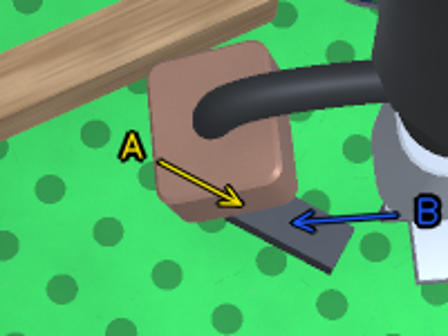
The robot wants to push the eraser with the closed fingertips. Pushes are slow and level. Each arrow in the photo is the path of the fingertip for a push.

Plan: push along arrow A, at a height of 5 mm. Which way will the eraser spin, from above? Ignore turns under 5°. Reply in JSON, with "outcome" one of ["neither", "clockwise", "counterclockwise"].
{"outcome": "neither"}
